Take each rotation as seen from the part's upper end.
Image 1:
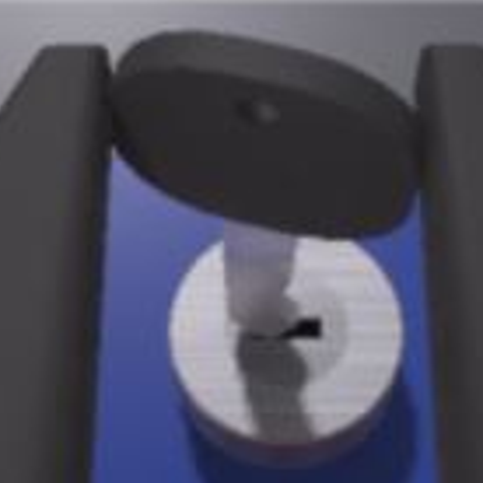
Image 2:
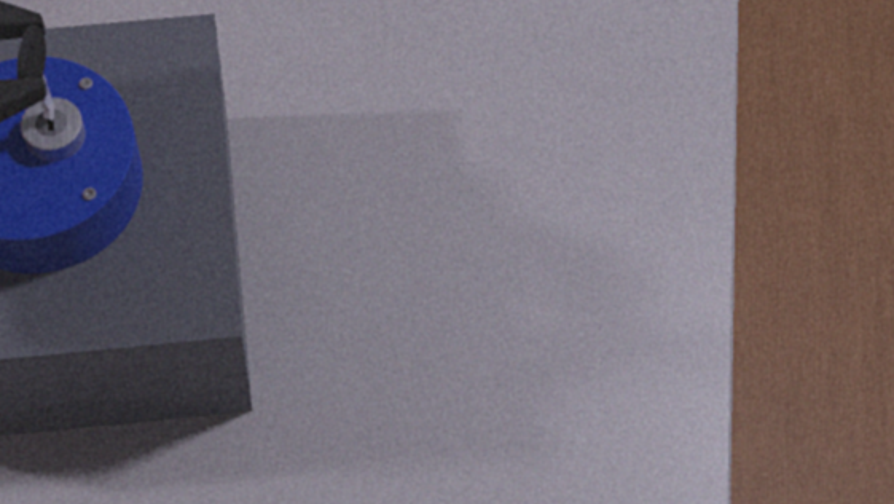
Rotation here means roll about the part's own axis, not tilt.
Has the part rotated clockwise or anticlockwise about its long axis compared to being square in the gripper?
Clockwise

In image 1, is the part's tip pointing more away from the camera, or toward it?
Away

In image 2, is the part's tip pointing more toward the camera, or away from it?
Away
